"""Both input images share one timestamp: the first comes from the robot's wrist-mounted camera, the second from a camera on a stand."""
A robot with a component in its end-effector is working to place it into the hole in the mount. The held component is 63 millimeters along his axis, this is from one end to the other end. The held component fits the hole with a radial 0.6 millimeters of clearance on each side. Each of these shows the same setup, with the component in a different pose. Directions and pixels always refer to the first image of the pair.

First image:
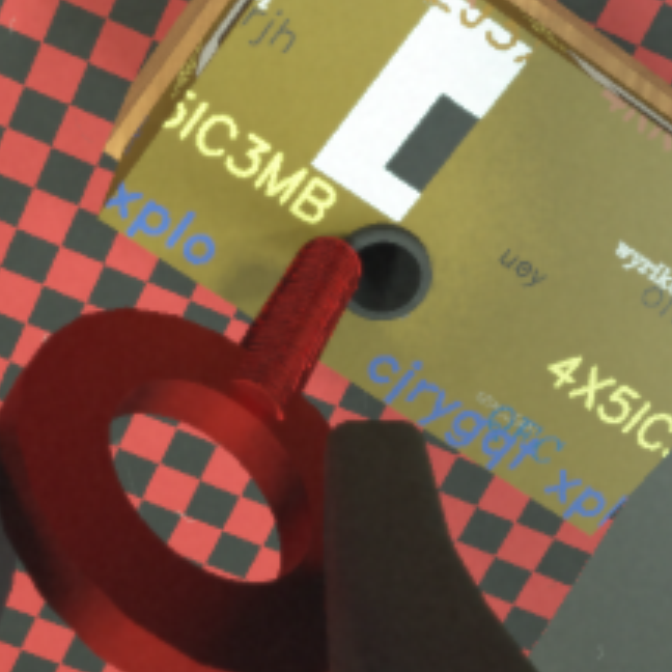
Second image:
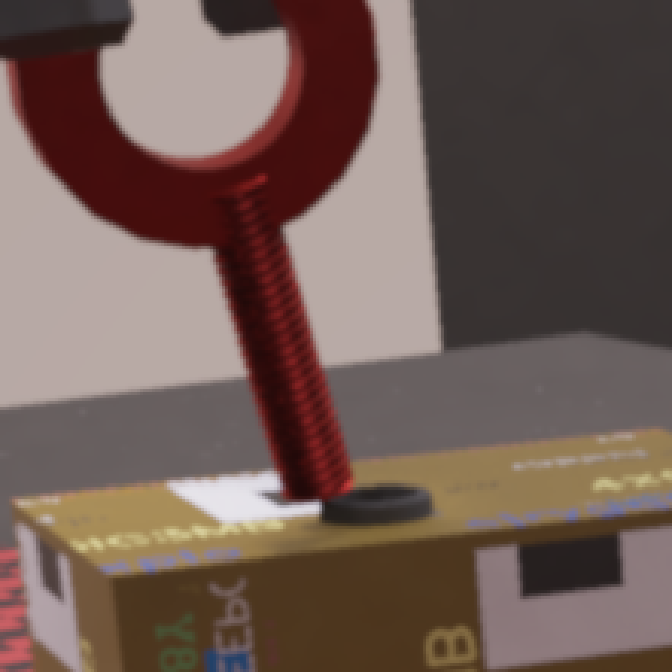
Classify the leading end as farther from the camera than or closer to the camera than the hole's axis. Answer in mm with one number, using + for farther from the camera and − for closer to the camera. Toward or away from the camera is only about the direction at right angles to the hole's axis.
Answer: -3.1
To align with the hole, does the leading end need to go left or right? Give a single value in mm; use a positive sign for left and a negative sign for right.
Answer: -6.0
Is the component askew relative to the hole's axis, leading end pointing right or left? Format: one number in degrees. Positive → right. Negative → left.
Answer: 16
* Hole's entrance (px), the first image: (382, 277)

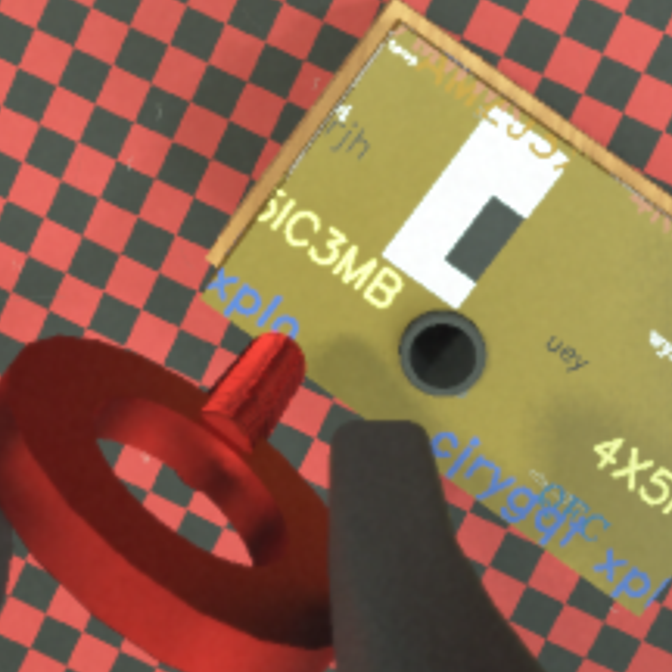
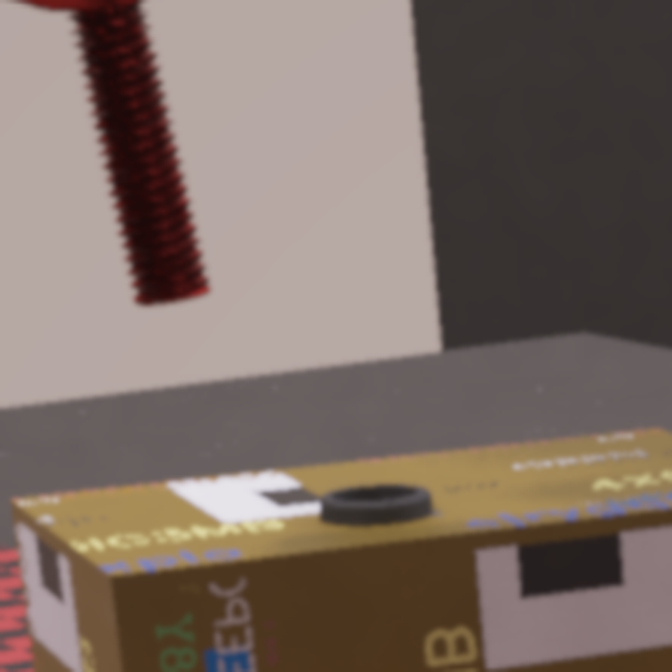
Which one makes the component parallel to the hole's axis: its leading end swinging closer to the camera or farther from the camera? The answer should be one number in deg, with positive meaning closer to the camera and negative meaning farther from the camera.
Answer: 4
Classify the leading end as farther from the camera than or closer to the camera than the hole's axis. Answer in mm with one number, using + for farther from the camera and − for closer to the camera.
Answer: -5.0
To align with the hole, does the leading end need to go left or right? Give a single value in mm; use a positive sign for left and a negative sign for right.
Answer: -21.3
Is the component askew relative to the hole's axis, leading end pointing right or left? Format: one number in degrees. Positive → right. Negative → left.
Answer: 5
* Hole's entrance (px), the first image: (442, 356)

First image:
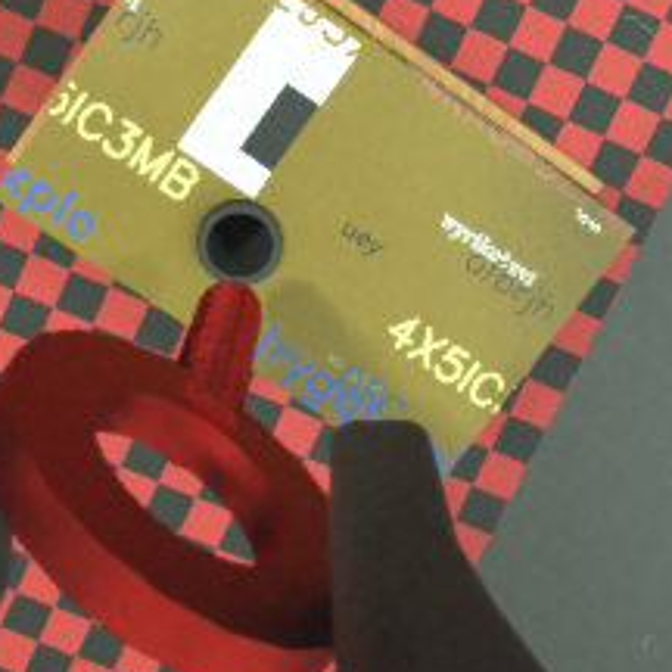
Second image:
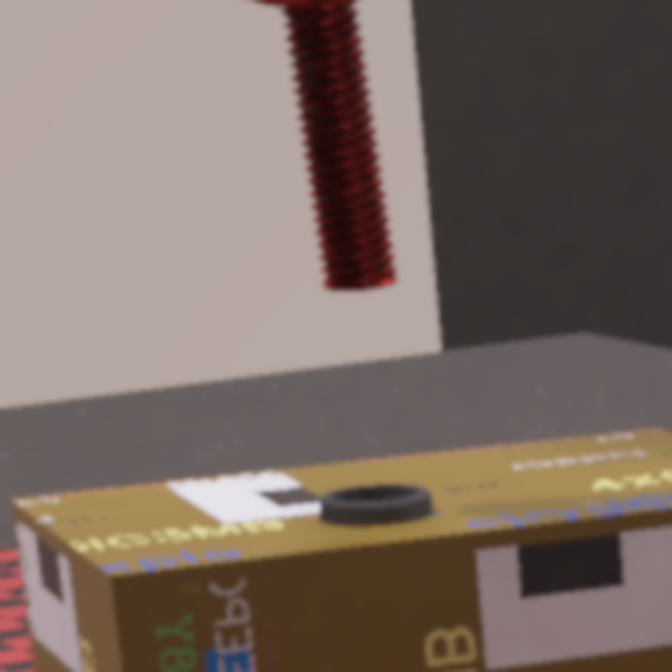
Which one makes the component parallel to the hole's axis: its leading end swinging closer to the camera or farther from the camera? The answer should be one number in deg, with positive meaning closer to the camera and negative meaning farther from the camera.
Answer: 0
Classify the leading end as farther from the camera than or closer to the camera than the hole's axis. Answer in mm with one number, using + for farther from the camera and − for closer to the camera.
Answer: 1.7
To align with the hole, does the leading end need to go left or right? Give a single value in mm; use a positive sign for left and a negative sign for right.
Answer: -1.1
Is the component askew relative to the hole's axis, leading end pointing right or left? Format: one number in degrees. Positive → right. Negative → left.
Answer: 5
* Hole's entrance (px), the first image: (239, 245)
